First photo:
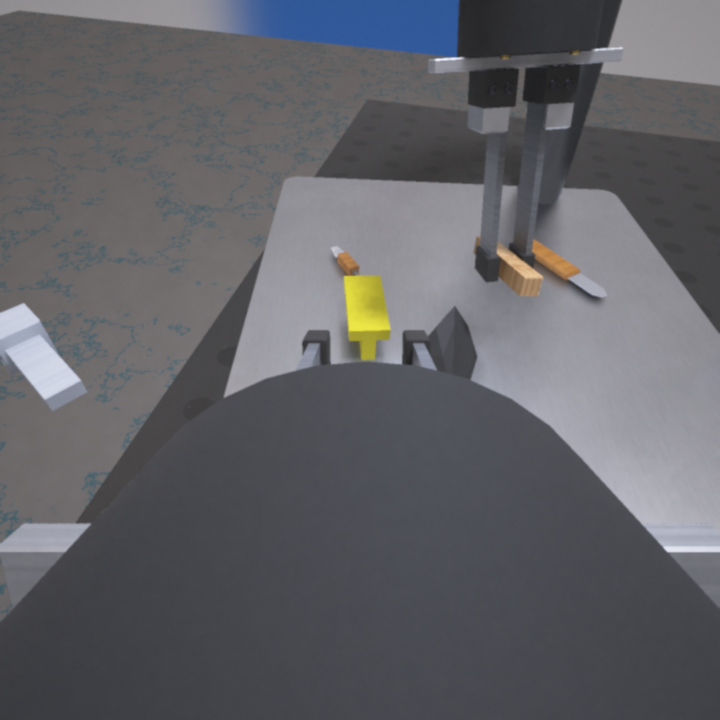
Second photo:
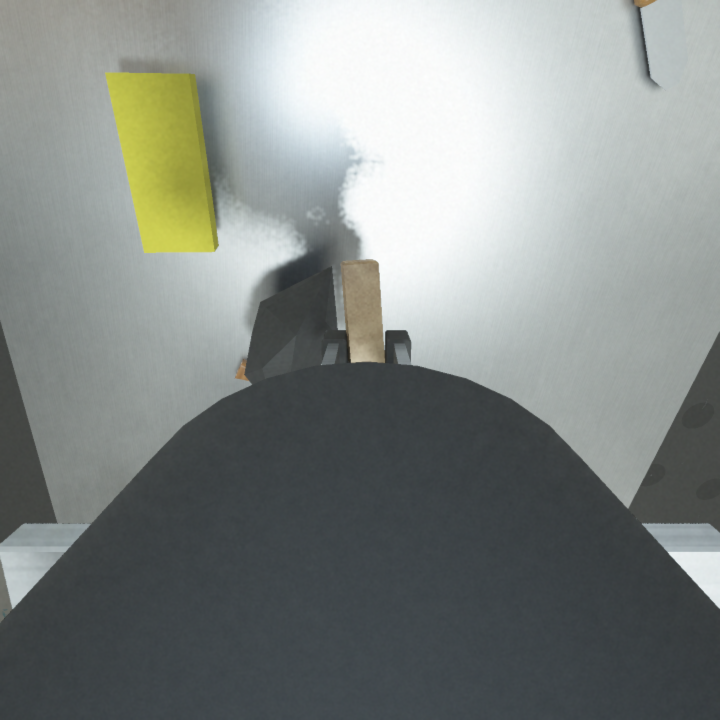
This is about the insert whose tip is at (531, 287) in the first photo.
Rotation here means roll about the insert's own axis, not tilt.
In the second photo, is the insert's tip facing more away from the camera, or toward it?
away
